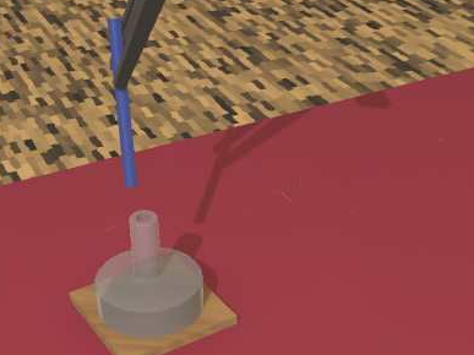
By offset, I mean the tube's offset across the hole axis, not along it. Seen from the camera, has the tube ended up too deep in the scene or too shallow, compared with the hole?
Too shallow
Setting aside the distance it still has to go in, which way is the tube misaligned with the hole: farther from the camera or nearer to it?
Nearer
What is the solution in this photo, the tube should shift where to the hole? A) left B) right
B
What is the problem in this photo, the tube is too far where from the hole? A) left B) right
A
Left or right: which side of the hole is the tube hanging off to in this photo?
left
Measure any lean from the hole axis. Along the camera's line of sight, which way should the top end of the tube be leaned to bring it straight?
Toward the camera
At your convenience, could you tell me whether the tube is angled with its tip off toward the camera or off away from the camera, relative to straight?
Toward
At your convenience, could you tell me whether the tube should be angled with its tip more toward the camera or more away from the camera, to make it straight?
Away
